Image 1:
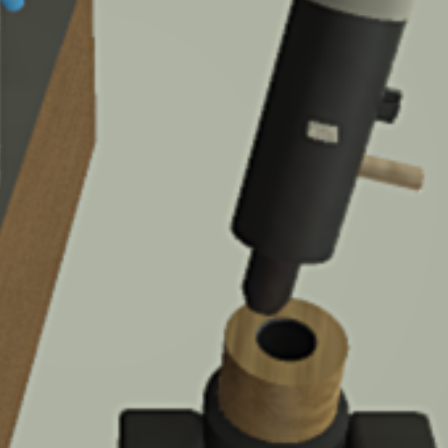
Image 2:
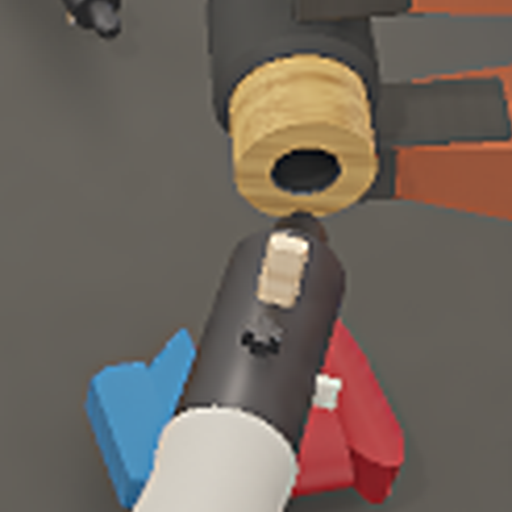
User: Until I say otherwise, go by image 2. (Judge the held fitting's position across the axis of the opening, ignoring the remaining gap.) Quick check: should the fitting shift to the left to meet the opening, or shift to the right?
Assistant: It should shift to the right.
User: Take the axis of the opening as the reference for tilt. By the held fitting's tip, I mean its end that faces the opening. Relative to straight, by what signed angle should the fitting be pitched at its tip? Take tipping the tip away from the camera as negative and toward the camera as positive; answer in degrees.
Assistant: +12.7°
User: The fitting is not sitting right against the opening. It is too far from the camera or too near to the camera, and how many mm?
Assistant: Too far from the camera, by 2.8 mm.
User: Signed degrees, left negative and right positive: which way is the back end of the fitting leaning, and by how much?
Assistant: -14.3°
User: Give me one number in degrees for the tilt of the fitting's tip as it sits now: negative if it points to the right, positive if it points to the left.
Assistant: -14.3°
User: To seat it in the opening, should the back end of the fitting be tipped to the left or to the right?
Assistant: right
